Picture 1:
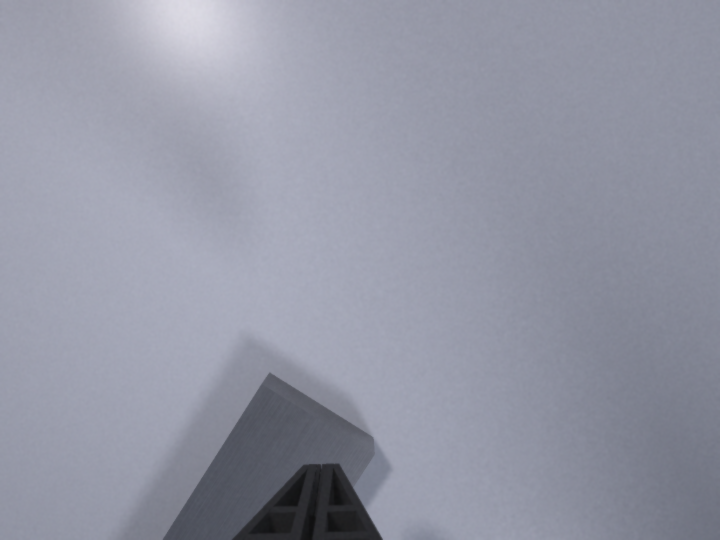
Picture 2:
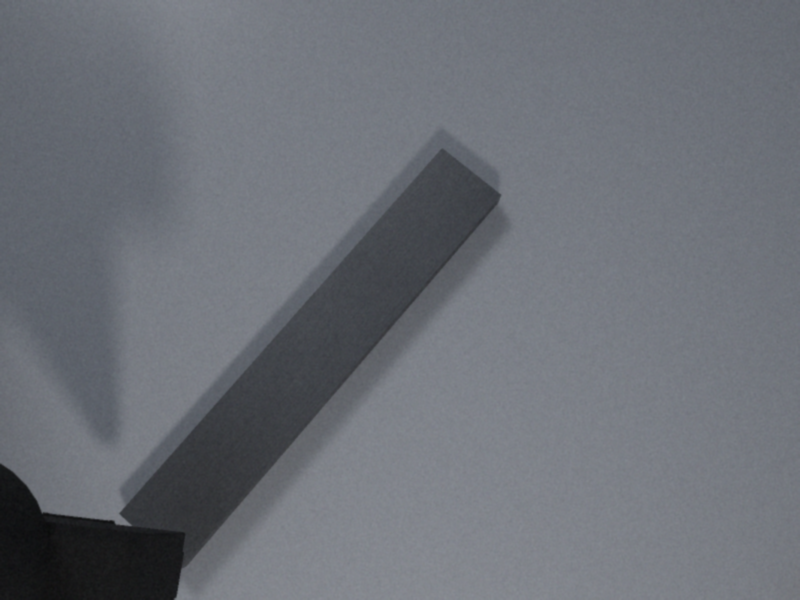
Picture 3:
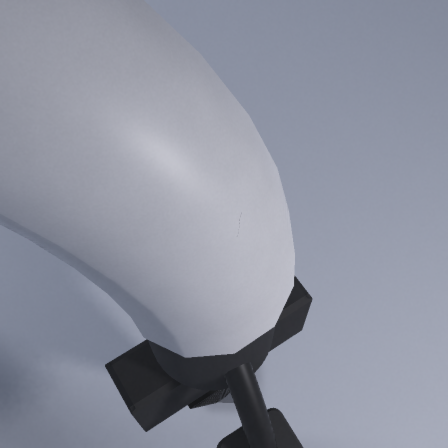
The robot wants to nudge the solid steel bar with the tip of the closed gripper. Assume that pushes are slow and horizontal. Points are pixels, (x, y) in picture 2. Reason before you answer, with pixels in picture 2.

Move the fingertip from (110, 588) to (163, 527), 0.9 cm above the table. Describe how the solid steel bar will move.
Center of mass: (318, 350)
The line of the push goes through the center of mass.
That leaves almost no lever to turn it.
Answer: It slides along with almost no turn.
